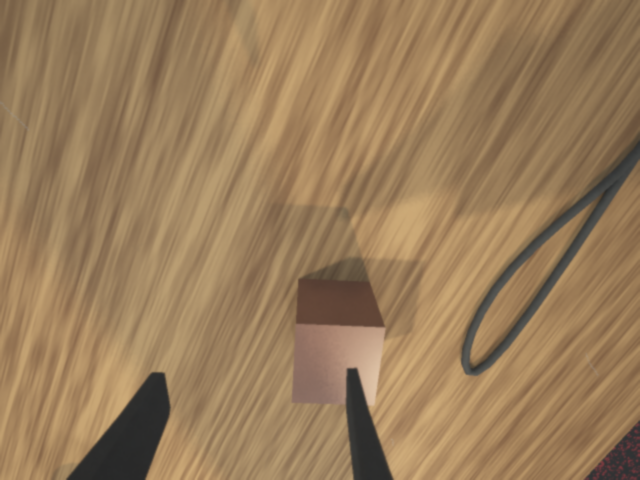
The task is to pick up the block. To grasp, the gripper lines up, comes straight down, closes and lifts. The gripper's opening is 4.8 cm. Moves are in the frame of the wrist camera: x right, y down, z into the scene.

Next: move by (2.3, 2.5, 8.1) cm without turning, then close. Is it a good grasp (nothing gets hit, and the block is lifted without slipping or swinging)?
Yes

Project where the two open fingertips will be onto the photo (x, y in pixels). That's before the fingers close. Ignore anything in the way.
(281, 375) and (381, 373)

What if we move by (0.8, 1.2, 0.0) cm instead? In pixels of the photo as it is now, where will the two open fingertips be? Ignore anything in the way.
(197, 433) and (375, 428)
